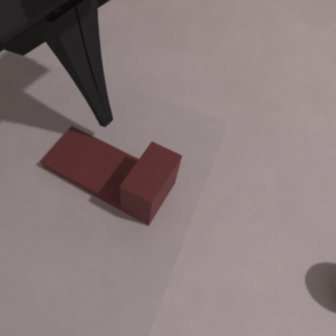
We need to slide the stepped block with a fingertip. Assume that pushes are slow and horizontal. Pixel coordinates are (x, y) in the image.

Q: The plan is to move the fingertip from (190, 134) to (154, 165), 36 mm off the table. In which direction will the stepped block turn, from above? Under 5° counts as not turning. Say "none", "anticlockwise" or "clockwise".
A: clockwise
